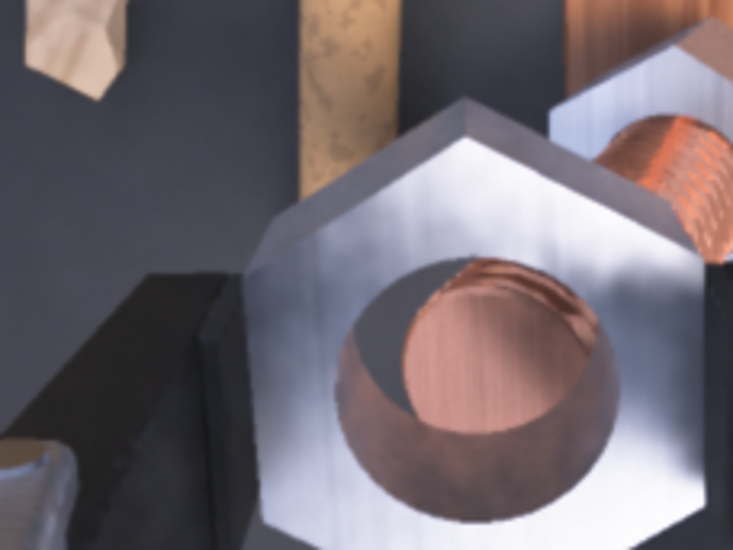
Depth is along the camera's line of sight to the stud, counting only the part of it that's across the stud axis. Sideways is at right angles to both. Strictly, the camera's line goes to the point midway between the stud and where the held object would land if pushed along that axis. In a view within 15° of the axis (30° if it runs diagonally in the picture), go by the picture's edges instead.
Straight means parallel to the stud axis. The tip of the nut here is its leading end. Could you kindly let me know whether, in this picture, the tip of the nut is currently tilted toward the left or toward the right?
The tip is tilted toward the left.

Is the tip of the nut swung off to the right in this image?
No.

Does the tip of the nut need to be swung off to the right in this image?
Yes.

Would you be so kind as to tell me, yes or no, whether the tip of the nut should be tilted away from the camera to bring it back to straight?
No

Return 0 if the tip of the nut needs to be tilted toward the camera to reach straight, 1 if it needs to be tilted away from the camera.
0

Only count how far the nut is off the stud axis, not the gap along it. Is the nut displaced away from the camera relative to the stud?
No

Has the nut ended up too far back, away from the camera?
No

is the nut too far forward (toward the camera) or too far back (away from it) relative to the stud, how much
too far forward, 11.2 mm
